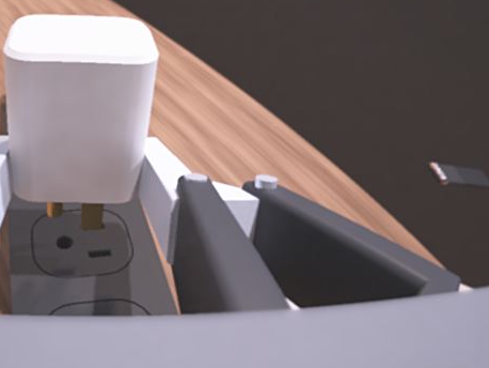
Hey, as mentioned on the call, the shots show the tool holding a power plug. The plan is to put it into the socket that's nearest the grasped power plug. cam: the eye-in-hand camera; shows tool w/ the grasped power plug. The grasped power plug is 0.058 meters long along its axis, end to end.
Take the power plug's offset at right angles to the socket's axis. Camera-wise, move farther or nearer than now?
Farther

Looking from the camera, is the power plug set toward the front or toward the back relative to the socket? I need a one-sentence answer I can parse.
It is set toward the front.

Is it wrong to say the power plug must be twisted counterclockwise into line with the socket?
No

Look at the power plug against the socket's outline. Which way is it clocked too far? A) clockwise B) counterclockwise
A

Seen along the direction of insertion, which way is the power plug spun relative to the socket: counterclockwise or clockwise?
It's spun clockwise.

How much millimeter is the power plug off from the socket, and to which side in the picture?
3 mm to the left

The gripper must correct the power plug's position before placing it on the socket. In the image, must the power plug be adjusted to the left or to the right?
To the right
